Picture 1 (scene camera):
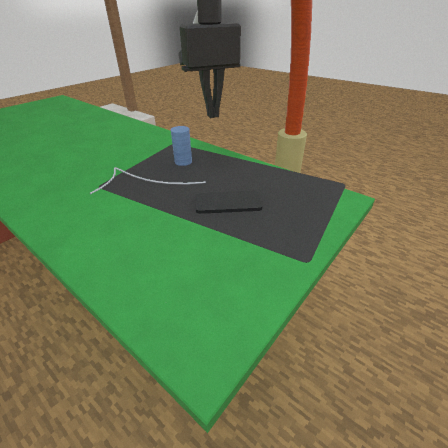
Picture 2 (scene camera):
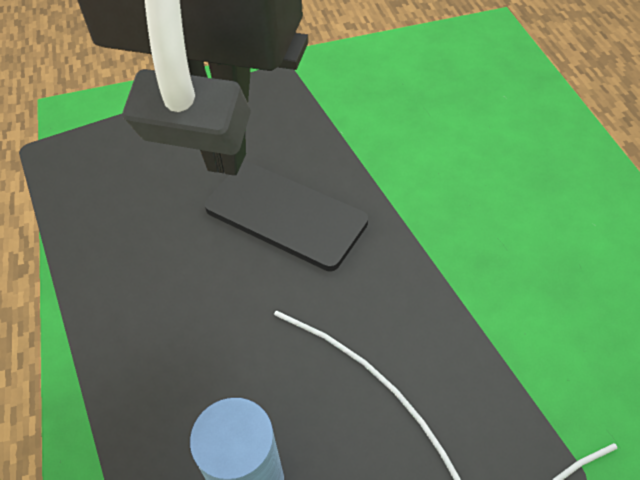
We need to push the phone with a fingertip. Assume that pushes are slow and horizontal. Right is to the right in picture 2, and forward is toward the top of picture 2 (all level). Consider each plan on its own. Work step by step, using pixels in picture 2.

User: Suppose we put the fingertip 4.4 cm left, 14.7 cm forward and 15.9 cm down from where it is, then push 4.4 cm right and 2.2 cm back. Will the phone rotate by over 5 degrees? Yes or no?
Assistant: Center of mass: (285, 213)
Path: (219, 168) to (263, 184)
Looking along the push, its line passes 2.3 cm left of the center of mass.
Pushing on the left turns it clockwise.
Answer: Yes

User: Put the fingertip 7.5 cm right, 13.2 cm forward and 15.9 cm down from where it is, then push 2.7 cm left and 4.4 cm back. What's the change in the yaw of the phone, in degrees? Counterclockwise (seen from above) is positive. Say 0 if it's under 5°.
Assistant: Center of mass: (285, 213)
Path: (341, 176) to (313, 212)
Looking along the push, its line passes 2.2 cm left of the center of mass.
Pushing on the left turns it clockwise.
Answer: -18

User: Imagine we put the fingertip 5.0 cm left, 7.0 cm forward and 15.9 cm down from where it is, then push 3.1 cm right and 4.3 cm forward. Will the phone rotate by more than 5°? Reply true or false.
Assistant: Center of mass: (285, 213)
Path: (204, 230) to (241, 193)
Looking along the push, its line passes 4.9 cm left of the center of mass.
Pushing on the left turns it clockwise.
Answer: true

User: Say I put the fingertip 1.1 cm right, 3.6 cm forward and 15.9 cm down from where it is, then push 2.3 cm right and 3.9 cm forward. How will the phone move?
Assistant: Center of mass: (285, 213)
Path: (269, 258) to (297, 223)
Looking along the push, its line passes 1.6 cm right of the center of mass.
Pushing on the right turns it counterclockwise.
Answer: It slides, and turns counterclockwise by about 25° (seen from above).

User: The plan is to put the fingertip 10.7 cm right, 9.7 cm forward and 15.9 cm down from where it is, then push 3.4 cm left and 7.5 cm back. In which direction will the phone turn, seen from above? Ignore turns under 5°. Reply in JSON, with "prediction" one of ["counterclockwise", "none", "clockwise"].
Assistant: Center of mass: (285, 213)
Path: (375, 203) to (341, 271)
Looking along the push, its line passes 7.2 cm left of the center of mass.
Pushing on the left turns it clockwise.
Answer: {"prediction": "clockwise"}
